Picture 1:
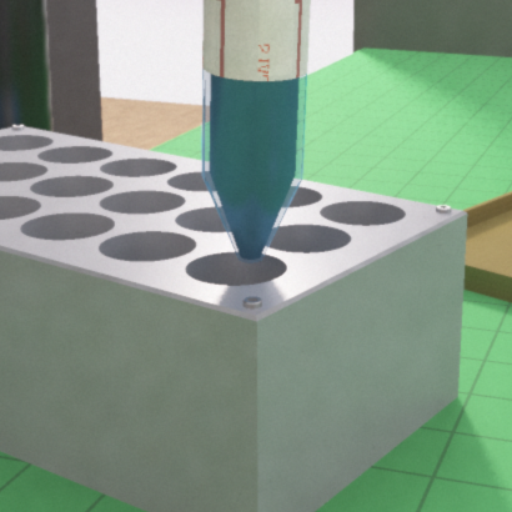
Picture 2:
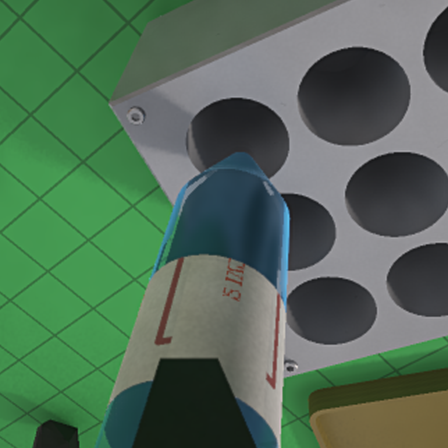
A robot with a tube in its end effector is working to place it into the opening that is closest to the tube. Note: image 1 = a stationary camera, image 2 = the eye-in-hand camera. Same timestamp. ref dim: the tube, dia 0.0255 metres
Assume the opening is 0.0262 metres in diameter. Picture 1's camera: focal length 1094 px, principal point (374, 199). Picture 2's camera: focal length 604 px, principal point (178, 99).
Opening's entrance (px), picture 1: (236, 267)
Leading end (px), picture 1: (250, 258)
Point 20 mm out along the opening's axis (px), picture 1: (235, 193)
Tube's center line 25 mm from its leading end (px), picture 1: (252, 167)
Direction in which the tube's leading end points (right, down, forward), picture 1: [-0.06, 0.94, 0.34]
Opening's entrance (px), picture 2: (237, 144)
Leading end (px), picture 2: (241, 162)
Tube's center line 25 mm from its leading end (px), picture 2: (229, 223)
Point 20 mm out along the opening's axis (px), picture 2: (234, 189)
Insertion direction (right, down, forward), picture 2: [0.12, -0.44, 0.89]
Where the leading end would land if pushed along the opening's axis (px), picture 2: (241, 159)
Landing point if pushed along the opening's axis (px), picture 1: (250, 263)

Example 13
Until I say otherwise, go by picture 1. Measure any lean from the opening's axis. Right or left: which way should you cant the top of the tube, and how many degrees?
Left, 2 degrees

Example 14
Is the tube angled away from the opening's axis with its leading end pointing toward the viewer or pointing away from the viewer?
Away

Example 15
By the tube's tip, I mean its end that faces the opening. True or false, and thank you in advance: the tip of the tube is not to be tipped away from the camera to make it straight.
True

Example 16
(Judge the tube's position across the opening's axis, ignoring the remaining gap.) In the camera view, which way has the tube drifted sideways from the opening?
To the right

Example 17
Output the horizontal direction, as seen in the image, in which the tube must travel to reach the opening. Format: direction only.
left

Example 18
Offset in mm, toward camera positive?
-2.9 mm

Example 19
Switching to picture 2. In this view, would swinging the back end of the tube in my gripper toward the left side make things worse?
Yes

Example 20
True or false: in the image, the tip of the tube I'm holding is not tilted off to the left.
True
